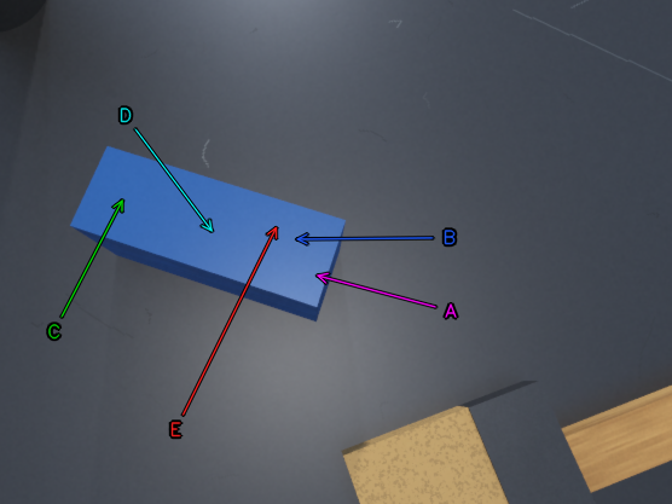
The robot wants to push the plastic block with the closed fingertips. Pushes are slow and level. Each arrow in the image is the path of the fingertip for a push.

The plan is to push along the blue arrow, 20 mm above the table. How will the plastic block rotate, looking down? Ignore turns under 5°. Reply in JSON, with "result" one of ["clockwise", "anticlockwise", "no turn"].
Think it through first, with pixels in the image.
The push goes from (432, 237) to (297, 239).
In the image, it goes mostly left.
The center of mass is at (218, 239).
The push's line passes through the center of mass.
Pushing left, through the center of mass, slides it with almost no turn.
Answer: {"result": "no turn"}
